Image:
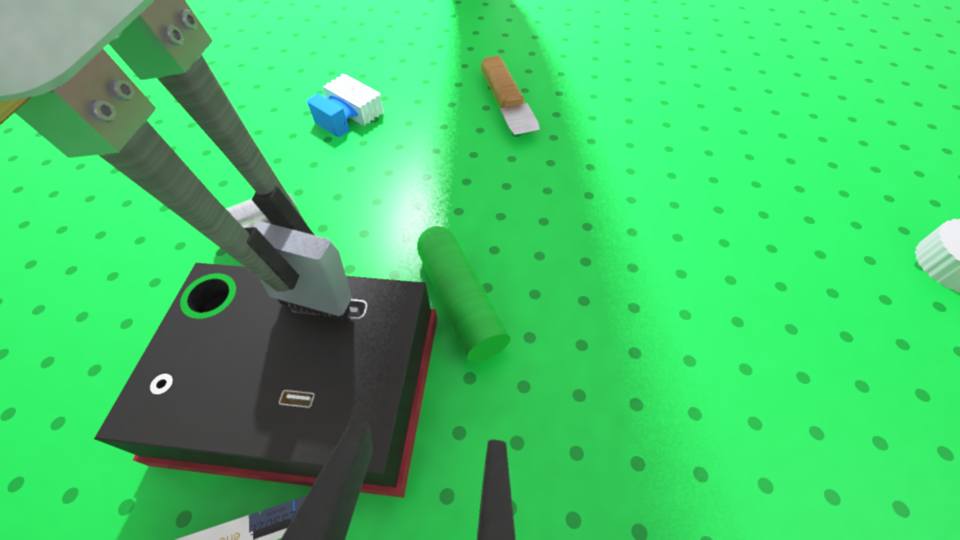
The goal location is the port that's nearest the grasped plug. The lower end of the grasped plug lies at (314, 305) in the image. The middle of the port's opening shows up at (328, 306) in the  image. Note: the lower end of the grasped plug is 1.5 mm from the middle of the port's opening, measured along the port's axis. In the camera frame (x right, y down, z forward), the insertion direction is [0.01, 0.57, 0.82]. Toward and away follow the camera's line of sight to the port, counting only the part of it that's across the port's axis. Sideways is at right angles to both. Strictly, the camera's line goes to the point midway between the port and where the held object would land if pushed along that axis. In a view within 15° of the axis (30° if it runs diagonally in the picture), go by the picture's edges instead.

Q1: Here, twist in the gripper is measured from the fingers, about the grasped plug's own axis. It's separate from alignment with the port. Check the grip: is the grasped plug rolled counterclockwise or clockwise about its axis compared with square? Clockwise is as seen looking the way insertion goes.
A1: Clockwise
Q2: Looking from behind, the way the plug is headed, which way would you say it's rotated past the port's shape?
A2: Clockwise.
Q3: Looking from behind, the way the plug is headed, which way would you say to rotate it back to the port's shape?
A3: Counterclockwise.
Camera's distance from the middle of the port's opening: 22.2 cm
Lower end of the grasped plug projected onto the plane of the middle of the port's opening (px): (315, 307)
